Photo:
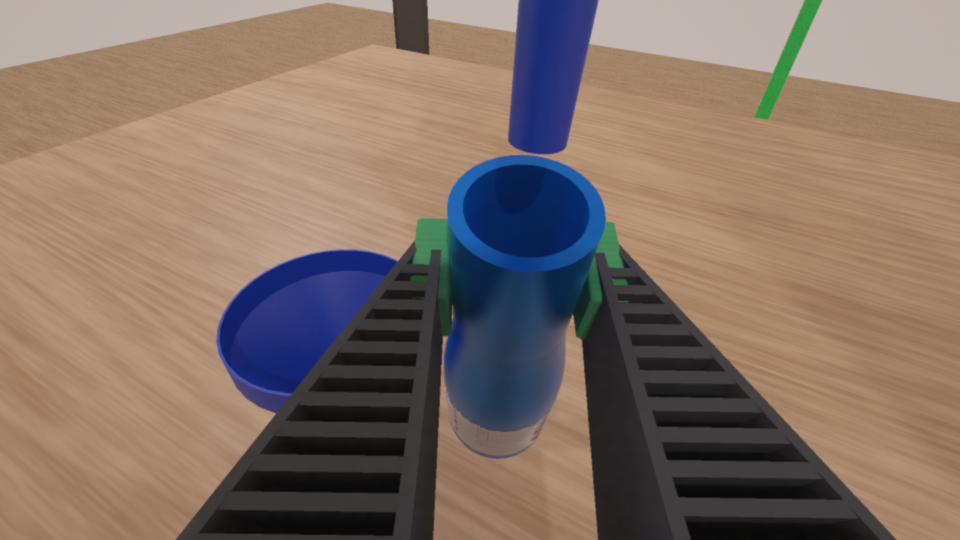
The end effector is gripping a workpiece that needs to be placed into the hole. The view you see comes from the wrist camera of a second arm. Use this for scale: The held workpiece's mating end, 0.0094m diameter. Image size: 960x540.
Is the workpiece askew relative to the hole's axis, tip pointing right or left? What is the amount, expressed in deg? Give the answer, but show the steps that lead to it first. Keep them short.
Tip at (537, 141)
10 mm back along its center line: (549, 56)
If it were straight, that would be at (548, 65)
The difference has a component of 0.0 px left
At about 9.15 px/mm, that's 0.0 / 9.15 = 0.0 mm
Its tail end leans asin(0.0 / 10) = 0° that way
Final answer: 0 degrees

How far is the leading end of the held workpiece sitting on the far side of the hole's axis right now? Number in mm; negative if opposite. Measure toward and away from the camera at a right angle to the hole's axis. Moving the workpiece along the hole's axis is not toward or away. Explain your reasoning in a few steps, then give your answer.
Tip at (537, 141), hole at (526, 207)
Gap along the axis ≈ 10.1 mm
Pushed straight in, it lands at (528, 198)
Its miss has a component of 9.1 px farther from the camera
Scale that way ≈ 5.03 px/mm
Offset = 9.1 / 5.03 = 1.8 mm
Final answer: +1.8

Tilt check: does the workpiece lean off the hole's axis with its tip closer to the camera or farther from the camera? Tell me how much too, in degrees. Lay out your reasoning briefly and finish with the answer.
If it were straight, the workpiece would be seen about 52° from end-on
It's seen about 67° from end-on
Its tail end leans 67 - 52 = 15° farther from the camera, so its tip points closer to the camera
Final answer: Closer, 15 degrees

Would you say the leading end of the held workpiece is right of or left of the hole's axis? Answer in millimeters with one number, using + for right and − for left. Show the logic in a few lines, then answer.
Tip at (537, 141), hole at (526, 207)
Gap along the axis ≈ 10.1 mm
Pushed straight in, it lands at (528, 198)
Its miss has a component of 1.3 px right
Scale that way ≈ 7.0 px/mm
Offset = 1.3 / 7.0 = 0.2 mm
Final answer: +0.2
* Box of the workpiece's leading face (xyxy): [507, 129, 566, 154]
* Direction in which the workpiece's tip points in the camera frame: [-0.06, 0.76, 0.64]
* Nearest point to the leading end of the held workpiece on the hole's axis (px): (534, 150)
